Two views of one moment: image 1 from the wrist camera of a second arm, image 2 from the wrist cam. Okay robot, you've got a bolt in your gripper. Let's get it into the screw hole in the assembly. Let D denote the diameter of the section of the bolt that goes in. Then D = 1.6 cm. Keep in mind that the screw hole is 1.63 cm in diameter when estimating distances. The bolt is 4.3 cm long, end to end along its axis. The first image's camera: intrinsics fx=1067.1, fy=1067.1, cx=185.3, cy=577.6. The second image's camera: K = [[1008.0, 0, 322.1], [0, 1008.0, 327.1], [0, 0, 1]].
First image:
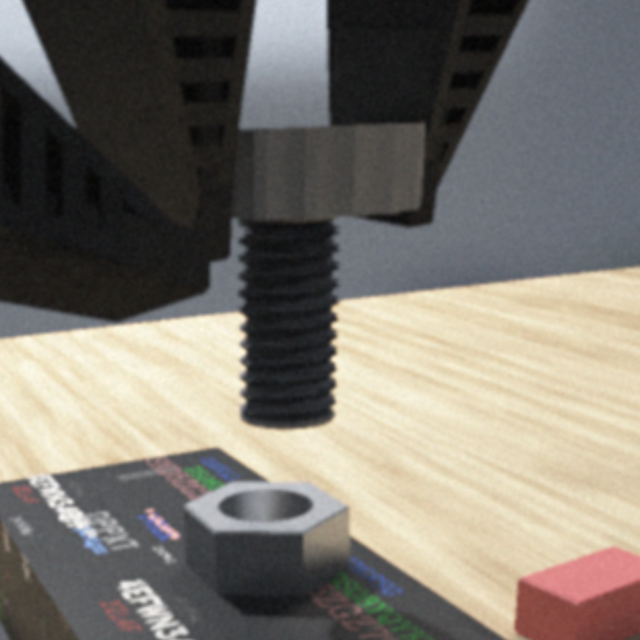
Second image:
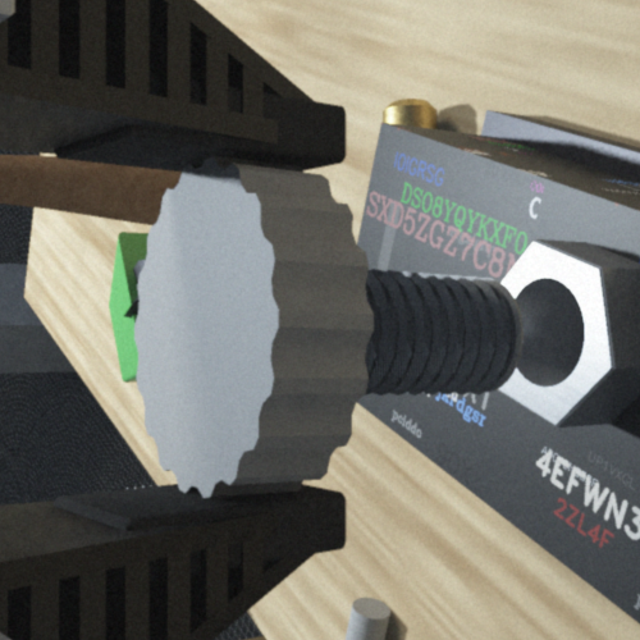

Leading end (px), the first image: (287, 418)
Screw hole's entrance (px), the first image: (265, 505)
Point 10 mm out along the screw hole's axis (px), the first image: (264, 448)
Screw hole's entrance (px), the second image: (544, 332)
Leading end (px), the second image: (486, 335)
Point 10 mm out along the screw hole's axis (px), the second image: (493, 332)
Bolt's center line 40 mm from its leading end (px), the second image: (219, 326)
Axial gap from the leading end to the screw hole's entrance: 16.2 mm
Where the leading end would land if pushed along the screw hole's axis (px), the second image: (572, 335)
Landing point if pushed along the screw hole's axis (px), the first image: (288, 513)
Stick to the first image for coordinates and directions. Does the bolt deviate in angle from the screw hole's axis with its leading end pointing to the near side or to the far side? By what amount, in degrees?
Near side, 1.4 degrees
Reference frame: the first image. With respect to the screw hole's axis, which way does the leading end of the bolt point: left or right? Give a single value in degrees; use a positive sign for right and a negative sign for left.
-1.0
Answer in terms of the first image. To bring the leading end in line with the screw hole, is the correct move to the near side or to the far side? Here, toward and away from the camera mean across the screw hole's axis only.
Far side
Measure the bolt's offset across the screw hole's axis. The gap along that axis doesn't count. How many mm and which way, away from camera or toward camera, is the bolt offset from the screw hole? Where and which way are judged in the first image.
4.3 mm toward the camera.
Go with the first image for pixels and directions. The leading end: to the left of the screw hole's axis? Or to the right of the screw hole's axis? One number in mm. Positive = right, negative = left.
+3.8
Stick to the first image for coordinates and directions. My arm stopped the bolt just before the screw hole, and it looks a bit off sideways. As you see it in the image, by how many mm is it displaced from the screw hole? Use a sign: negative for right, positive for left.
-3.8 mm
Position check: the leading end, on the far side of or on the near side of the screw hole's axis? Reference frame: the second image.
Near side
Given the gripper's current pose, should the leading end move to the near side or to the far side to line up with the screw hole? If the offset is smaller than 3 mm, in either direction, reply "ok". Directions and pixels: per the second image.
Far side
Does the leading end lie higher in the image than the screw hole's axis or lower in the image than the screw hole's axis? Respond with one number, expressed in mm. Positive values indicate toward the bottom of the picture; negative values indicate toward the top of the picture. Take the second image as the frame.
+0.5
